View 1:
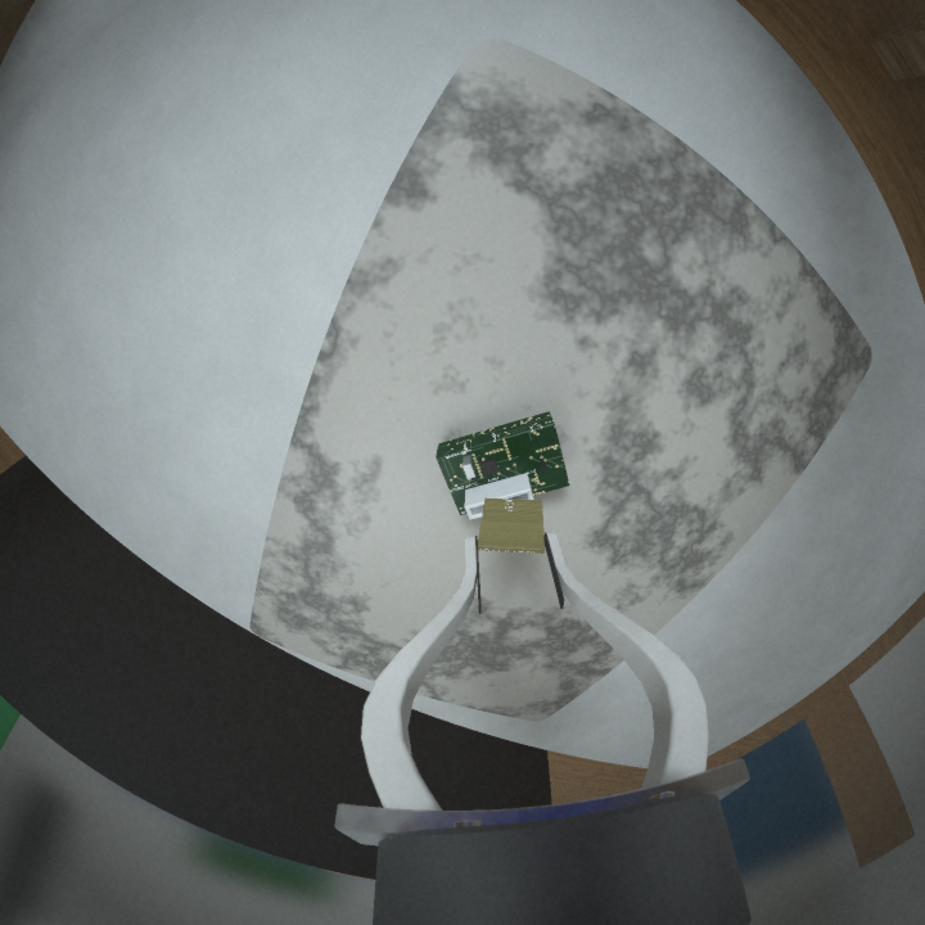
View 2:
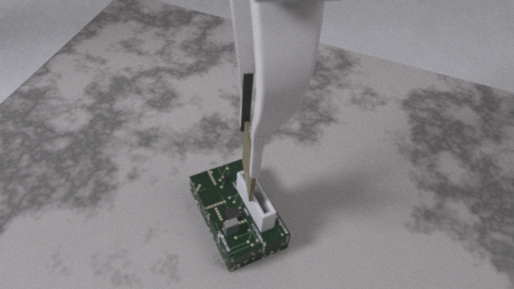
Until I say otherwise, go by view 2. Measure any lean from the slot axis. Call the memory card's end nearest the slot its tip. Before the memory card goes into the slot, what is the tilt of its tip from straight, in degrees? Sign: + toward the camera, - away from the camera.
-6°
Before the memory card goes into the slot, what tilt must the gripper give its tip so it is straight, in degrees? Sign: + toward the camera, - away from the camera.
+6°
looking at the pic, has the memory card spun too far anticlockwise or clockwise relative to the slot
clockwise
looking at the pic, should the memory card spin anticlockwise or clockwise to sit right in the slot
anticlockwise
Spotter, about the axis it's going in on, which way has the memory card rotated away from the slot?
Clockwise
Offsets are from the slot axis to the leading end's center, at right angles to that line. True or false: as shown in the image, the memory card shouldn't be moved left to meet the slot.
True
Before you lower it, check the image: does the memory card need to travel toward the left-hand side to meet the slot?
No
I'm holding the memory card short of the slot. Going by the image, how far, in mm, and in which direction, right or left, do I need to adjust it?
5 mm, right
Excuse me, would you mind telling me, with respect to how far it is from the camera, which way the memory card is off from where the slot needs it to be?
Too far from the camera
